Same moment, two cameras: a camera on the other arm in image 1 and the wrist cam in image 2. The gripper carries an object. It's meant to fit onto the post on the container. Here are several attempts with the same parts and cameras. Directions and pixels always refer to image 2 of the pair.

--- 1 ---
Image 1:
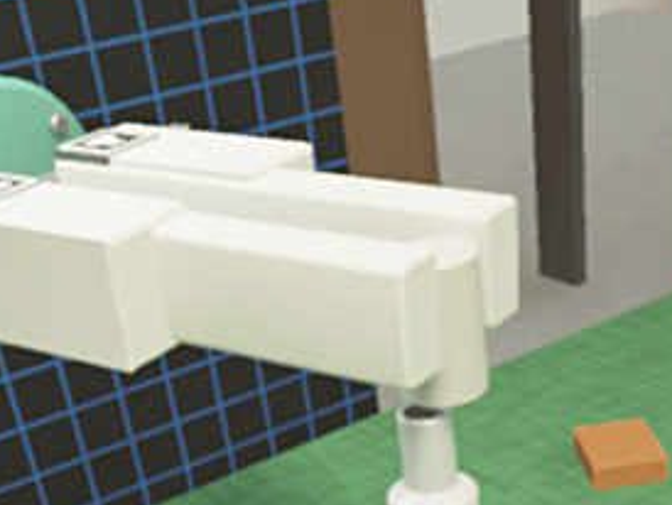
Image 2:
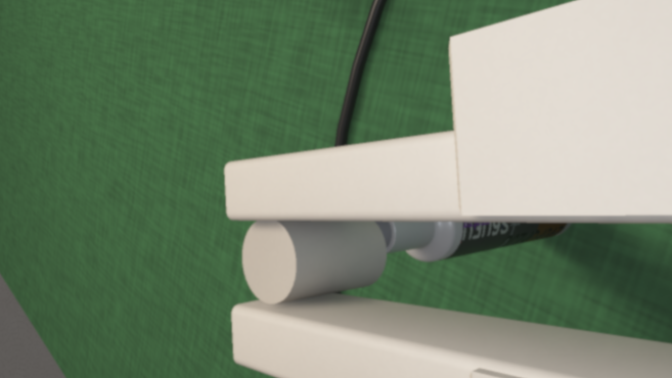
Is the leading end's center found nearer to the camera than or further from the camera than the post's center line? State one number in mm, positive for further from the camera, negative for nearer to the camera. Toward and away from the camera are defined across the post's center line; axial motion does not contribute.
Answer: +3.2
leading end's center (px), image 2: (358, 249)

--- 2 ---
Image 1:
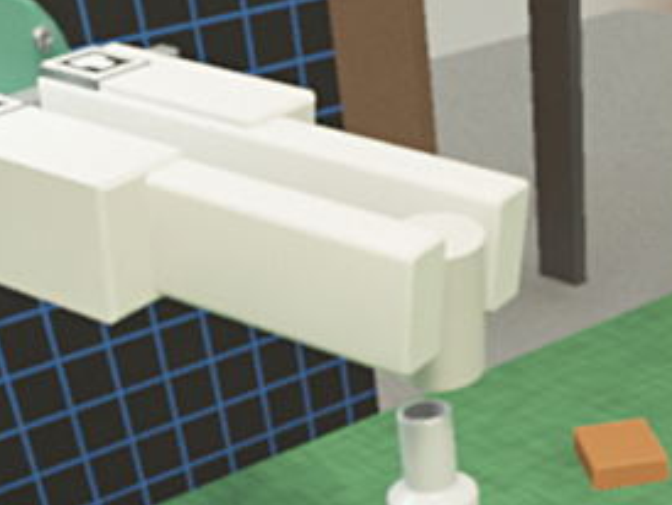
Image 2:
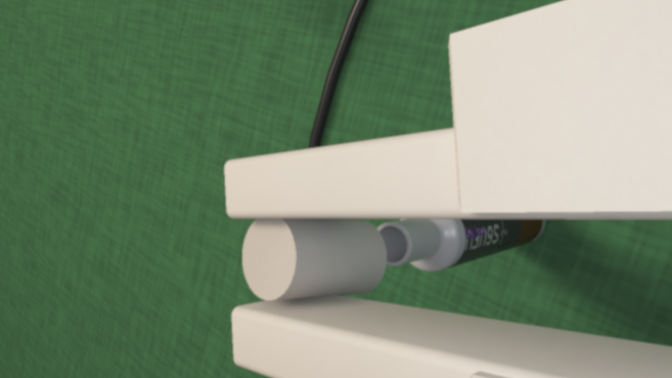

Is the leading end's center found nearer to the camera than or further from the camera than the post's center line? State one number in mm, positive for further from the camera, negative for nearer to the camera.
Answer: +3.6
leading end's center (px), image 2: (358, 256)

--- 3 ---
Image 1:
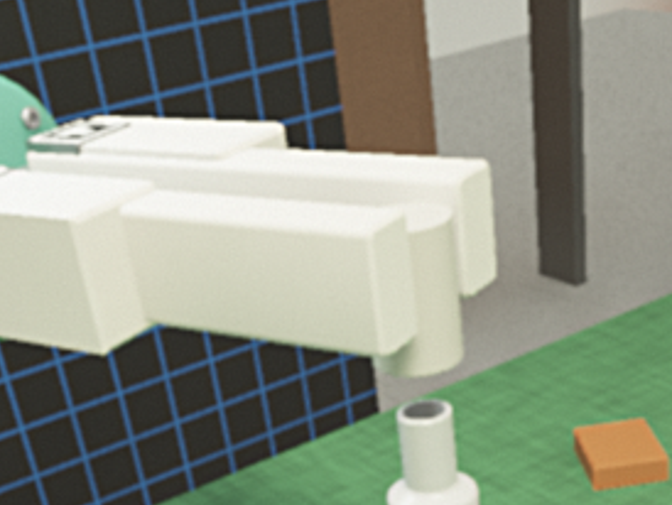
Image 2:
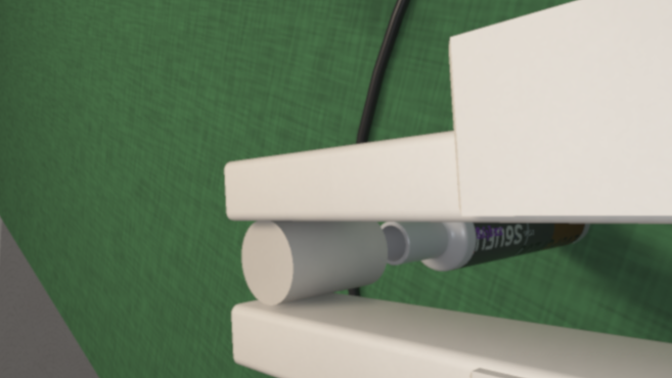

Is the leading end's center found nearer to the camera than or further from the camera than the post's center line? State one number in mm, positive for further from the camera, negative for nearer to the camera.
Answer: 0.0
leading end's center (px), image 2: (360, 248)
